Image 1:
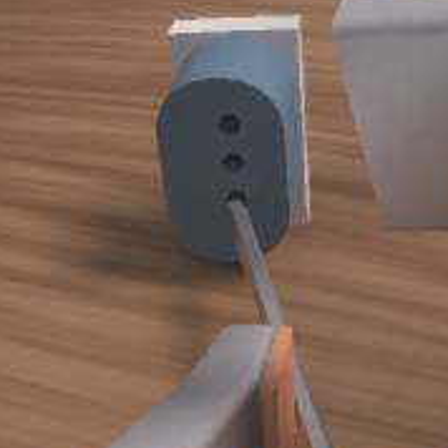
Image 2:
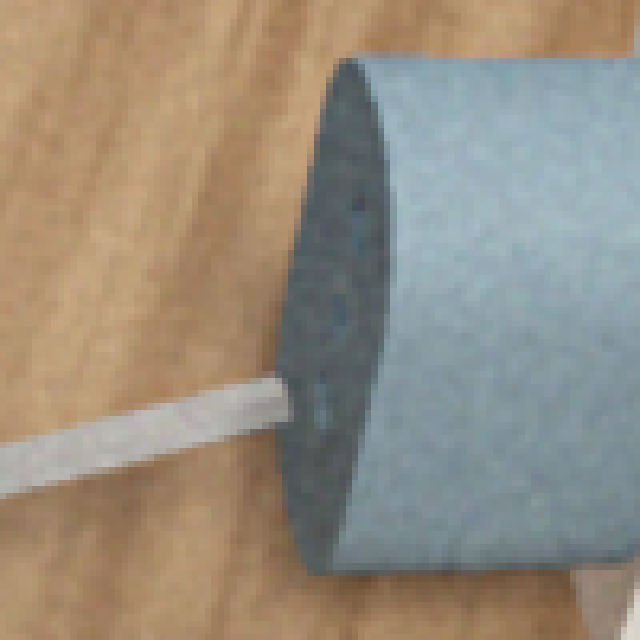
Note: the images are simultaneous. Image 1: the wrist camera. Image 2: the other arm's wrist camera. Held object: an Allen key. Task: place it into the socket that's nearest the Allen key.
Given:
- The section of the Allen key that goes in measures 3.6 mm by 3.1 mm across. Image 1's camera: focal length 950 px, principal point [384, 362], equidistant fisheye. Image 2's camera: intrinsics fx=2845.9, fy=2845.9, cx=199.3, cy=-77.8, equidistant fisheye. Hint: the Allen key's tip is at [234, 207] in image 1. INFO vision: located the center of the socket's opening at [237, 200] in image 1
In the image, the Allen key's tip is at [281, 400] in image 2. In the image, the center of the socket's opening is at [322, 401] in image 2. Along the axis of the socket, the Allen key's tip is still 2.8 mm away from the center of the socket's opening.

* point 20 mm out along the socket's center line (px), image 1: [221, 261]
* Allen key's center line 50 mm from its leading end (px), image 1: [298, 392]
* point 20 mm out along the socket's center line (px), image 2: [20, 404]
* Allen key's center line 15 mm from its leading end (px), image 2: [71, 455]
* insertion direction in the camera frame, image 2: [0.98, 0.02, 0.19]
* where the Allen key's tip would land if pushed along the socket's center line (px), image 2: [322, 400]
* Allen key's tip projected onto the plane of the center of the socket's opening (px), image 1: [236, 199]
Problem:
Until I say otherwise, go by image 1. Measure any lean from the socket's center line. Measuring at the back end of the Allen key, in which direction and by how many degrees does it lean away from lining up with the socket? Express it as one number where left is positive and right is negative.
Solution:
-17°
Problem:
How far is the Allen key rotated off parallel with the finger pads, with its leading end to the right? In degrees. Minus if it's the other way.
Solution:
-17
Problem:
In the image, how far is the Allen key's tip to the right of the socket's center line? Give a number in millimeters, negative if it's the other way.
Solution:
0
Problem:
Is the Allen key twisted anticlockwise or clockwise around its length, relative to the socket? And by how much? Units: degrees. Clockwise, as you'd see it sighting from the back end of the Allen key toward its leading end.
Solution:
Can't tell exactly from this view: somewhere between 22° clockwise and 12° anticlockwise. I'd look again from closer, or from another side.
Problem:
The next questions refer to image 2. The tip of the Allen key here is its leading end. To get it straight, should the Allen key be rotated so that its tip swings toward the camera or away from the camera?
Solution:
Toward the camera
